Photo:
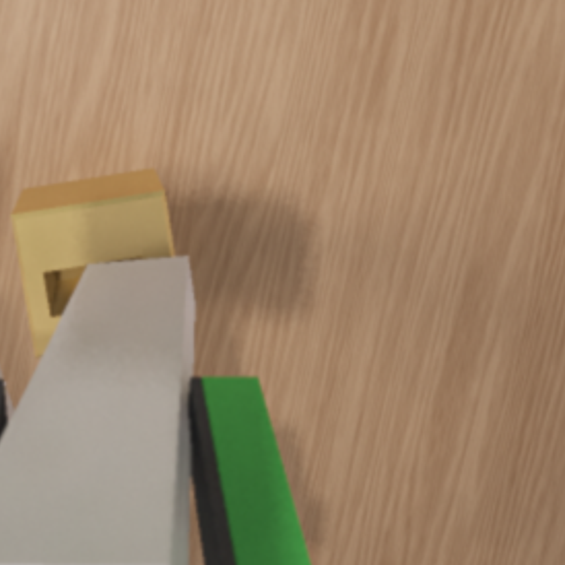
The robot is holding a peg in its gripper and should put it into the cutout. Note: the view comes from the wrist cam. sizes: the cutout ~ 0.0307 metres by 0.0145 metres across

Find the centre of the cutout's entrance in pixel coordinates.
(96, 287)

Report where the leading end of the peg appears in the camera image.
(140, 283)

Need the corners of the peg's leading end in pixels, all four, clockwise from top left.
(87, 264), (188, 255), (194, 302), (94, 309)

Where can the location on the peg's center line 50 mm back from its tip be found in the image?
(118, 374)

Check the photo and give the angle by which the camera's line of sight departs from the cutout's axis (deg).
23°

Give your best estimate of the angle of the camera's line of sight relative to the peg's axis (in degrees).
23°

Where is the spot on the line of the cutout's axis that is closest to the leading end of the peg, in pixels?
(96, 291)

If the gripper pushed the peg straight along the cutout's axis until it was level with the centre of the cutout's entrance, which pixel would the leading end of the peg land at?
(139, 278)

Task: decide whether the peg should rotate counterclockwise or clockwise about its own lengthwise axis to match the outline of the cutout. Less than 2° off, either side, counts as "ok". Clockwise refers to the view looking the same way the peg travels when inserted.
ok

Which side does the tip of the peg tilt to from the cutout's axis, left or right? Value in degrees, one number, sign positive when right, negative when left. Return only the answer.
10

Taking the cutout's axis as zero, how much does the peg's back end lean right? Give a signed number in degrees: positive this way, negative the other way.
-10

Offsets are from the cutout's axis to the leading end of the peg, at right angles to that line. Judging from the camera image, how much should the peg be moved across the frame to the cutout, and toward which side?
13.5 mm toward the left

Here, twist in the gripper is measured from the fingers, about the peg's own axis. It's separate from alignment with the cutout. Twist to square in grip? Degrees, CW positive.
+8°

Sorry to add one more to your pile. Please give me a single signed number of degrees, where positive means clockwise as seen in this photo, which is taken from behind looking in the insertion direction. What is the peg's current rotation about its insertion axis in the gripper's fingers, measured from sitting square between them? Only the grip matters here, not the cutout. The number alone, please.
-8

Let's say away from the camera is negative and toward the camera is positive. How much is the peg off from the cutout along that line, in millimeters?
+1.2 mm

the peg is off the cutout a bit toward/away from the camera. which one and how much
toward, 1.2 mm

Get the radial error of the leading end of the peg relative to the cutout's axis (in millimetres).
13.6 mm
